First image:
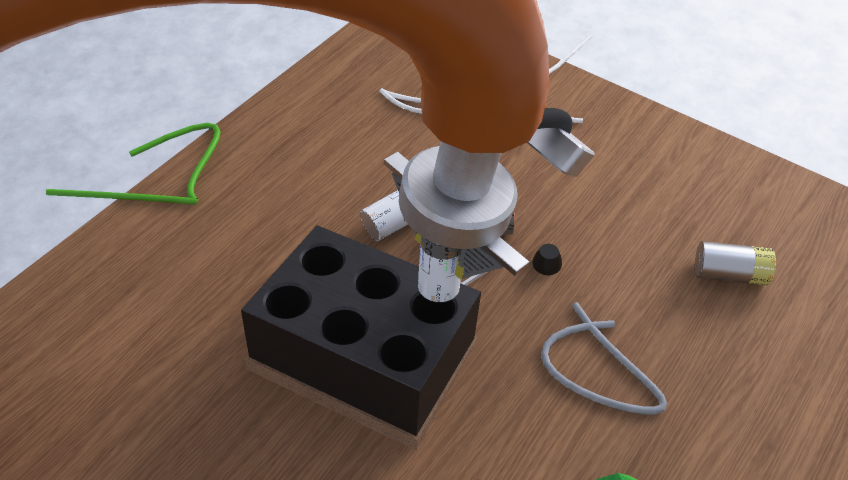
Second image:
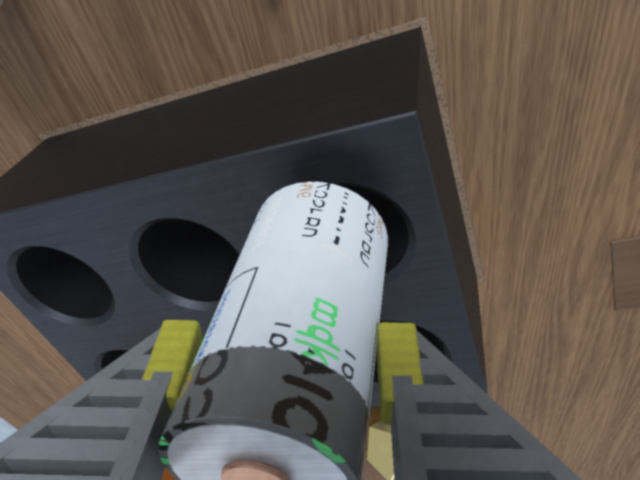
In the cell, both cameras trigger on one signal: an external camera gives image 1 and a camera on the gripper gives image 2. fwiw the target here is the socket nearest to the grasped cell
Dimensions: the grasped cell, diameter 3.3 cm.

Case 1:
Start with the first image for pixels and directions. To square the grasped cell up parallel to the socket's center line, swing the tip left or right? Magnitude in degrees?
0.2° left
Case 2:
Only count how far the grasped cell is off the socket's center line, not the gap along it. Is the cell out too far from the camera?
Yes
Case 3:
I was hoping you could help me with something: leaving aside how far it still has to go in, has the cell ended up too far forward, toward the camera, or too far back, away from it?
back
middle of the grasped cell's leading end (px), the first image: (438, 286)
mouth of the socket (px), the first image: (433, 305)
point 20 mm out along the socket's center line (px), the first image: (435, 288)
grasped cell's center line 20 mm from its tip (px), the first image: (440, 269)
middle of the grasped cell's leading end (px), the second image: (320, 237)
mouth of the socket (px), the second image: (345, 241)
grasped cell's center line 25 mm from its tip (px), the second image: (301, 311)
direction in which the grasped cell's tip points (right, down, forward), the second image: [0.17, -0.63, 0.76]
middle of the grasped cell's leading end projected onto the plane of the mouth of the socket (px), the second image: (327, 211)
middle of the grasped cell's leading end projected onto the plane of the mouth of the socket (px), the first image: (437, 295)
